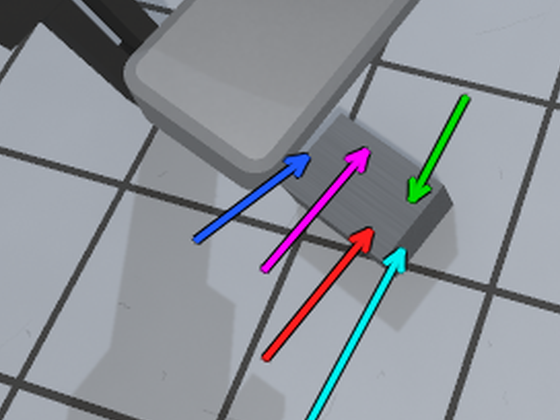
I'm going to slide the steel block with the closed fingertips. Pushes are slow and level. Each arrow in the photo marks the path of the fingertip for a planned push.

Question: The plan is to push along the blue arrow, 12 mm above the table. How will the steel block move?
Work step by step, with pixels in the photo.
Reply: The push goes from (197, 239) to (305, 157).
In the photo, it goes mostly right.
The center of mass is at (368, 194). Projected to the push's height, it's at (364, 189).
The push's line passes above the center of mass.
Pushing right, above the center of mass, turns it clockwise.
Answer: It slides, and turns clockwise by about 40° (seen from above).
